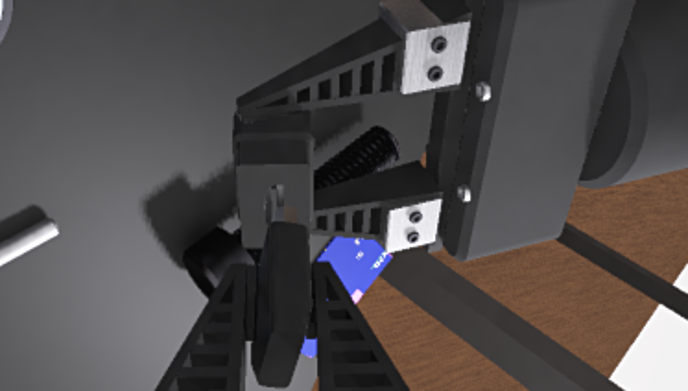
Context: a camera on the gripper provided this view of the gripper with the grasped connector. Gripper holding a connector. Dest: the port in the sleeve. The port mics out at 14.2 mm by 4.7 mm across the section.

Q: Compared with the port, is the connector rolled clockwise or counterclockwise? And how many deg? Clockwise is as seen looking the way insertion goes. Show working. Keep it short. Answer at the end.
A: Across its tip, its midline runs from [269, 228] to [290, 231]
Matched to the port, that would run from [269, 230] to [290, 230]
So it's rolled about 13° clockwise
Answer: 13° clockwise
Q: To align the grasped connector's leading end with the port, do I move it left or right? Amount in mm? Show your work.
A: Tip at [279, 230], port at [274, 208]
Gap along the axis ≈ 26.5 mm
Pushed straight in, it lands at [278, 156]
Its miss has a component of 4.7 px right
Scale that way ≈ 4.08 px/mm
Offset = 4.7 / 4.08 = 1.2 mm
Answer: 1.2 mm left
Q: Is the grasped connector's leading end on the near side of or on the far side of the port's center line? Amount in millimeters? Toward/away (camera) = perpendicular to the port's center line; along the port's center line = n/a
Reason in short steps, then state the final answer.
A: Tip at [279, 230], port at [274, 208]
Gap along the axis ≈ 26.5 mm
Pushed straight in, it lands at [278, 156]
Its miss has a component of 51.4 px to the near side
Scale that way ≈ 3.24 px/mm
Offset = 51.4 / 3.24 = 15.9 mm
Answer: 15.9 mm to the near side
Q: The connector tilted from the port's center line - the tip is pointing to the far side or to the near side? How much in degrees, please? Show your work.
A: If it were straight, the connector would be seen about 41° from end-on
It's seen about 40° from end-on
Its back end leans 41 - 40 = 1° to the near side, so its tip points to the far side
Answer: 1° to the far side
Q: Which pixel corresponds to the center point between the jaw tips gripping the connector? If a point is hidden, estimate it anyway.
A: [280, 270]
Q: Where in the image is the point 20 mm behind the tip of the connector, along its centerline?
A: [280, 297]
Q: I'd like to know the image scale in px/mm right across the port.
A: 4.0
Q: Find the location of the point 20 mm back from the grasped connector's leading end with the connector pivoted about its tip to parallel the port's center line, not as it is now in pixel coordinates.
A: [280, 299]
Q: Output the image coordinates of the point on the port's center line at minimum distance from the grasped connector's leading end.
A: [274, 282]
